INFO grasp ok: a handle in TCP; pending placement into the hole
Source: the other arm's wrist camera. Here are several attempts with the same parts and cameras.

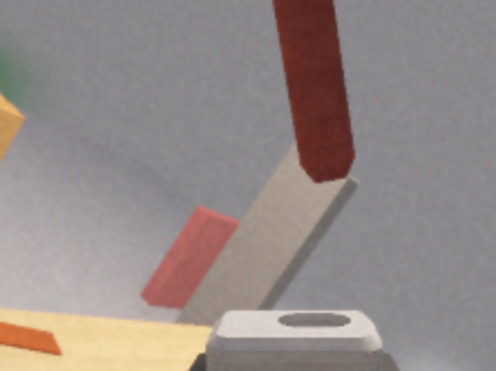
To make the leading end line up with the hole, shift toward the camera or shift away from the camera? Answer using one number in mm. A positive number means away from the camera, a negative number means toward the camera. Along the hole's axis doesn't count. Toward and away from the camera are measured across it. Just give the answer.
-0.9

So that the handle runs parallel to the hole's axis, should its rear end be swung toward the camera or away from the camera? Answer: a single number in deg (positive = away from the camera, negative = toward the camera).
5

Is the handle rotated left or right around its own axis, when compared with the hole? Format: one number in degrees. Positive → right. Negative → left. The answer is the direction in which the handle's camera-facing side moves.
4

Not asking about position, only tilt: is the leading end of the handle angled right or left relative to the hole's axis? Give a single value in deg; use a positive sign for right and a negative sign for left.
10

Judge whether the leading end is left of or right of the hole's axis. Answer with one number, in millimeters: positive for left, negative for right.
-3.2
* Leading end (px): (330, 179)
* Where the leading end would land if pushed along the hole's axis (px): (328, 319)

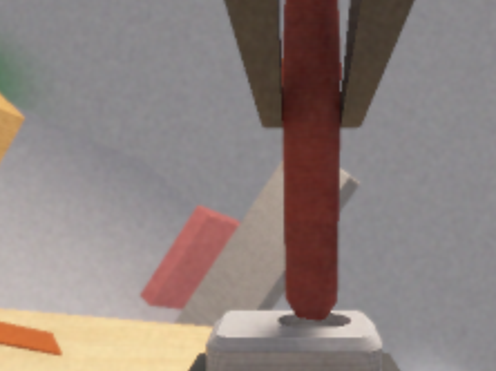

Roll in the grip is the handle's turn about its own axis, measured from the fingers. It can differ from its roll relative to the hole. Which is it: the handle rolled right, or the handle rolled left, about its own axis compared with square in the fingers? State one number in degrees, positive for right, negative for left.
-23

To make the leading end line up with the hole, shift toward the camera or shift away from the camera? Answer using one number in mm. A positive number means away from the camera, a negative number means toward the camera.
0.1

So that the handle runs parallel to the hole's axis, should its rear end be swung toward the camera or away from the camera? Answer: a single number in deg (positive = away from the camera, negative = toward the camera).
6

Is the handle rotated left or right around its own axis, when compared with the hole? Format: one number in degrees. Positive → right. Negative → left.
-23

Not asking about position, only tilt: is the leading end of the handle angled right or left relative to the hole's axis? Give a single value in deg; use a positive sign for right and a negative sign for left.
0

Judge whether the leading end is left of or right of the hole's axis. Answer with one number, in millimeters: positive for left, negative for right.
0.7
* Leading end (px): (311, 315)
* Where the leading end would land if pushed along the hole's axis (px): (311, 320)
